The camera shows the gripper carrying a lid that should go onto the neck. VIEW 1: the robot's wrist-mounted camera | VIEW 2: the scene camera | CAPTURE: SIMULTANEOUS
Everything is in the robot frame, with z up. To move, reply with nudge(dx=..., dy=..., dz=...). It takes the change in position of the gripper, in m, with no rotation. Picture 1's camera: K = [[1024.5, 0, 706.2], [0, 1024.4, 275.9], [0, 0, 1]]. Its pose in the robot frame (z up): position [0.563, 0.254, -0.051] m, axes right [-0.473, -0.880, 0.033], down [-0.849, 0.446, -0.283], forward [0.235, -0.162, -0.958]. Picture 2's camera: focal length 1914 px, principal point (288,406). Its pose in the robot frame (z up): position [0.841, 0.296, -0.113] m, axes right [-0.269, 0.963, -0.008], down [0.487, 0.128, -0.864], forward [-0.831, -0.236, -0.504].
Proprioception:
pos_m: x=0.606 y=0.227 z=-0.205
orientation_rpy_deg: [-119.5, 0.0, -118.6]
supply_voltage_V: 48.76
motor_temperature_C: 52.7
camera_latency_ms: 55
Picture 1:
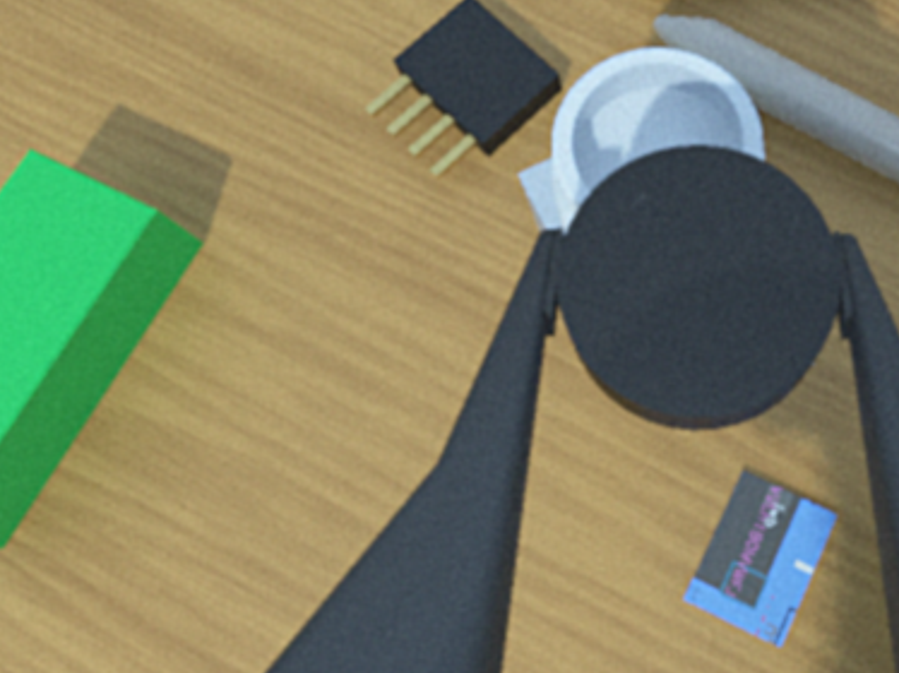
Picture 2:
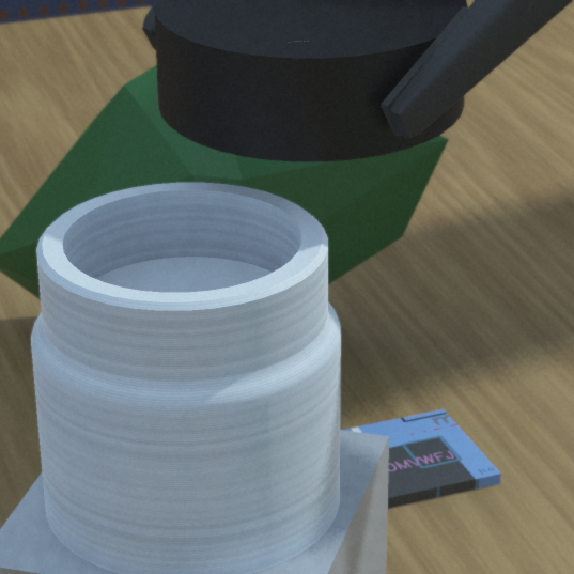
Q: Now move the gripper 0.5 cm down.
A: nudge(dx=0.000, dy=0.000, dz=-0.005)
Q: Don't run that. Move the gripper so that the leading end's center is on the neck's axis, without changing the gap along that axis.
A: nudge(dx=0.031, dy=-0.009, dz=0.000)
